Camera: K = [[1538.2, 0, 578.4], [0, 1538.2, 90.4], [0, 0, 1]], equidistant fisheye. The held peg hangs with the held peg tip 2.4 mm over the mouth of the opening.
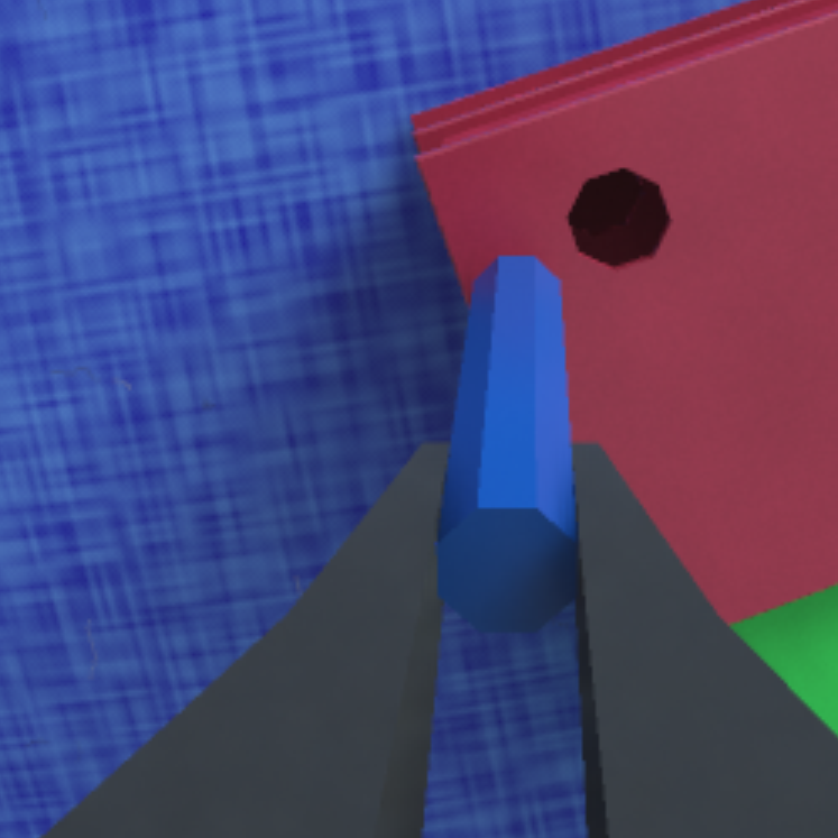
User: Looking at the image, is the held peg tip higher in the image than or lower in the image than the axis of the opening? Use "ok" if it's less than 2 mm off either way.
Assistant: Lower

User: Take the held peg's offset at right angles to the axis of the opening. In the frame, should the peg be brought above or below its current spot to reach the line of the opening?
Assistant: Above

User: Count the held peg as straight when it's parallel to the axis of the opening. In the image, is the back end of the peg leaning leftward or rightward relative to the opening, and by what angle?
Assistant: Leftward, 5.4°

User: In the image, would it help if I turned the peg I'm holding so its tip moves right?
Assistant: No

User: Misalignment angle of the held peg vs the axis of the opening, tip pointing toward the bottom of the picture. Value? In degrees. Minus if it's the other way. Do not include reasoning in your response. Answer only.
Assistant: -1.4

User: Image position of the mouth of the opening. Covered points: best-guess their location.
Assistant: (619, 219)

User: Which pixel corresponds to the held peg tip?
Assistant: (517, 297)

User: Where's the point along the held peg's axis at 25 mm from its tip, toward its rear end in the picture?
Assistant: (514, 361)

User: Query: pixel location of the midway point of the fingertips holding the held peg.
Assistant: (511, 472)

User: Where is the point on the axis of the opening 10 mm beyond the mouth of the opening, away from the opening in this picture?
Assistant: (632, 236)

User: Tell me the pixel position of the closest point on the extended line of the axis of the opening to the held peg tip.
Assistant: (622, 223)

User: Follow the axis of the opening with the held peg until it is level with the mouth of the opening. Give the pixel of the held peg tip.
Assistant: (515, 293)
